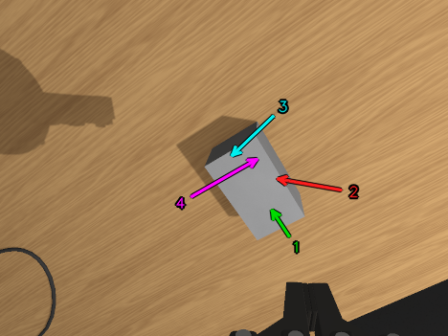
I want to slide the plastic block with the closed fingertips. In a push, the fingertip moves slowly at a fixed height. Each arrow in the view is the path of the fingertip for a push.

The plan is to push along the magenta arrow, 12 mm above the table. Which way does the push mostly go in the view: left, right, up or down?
right

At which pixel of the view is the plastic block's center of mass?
[257, 181]

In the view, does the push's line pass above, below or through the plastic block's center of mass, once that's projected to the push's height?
Above it

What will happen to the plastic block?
It slides, and turns clockwise by about 35° (seen from above).
